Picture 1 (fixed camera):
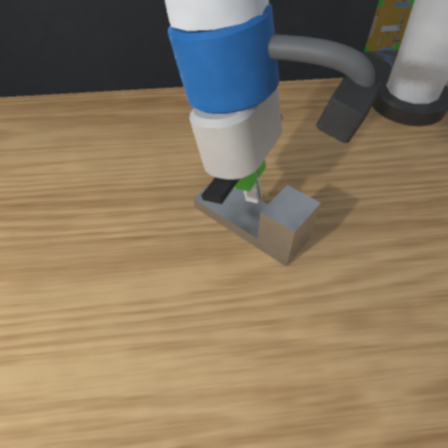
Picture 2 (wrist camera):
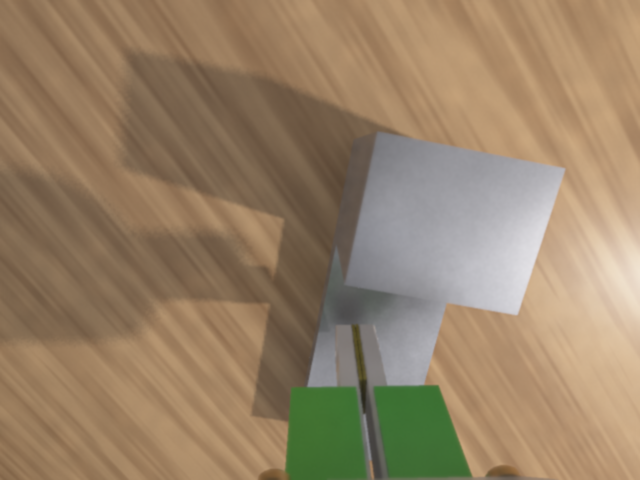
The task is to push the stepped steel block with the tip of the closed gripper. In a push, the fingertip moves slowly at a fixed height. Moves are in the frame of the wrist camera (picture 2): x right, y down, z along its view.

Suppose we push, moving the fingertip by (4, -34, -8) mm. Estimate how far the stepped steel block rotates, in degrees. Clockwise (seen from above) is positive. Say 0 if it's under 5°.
7
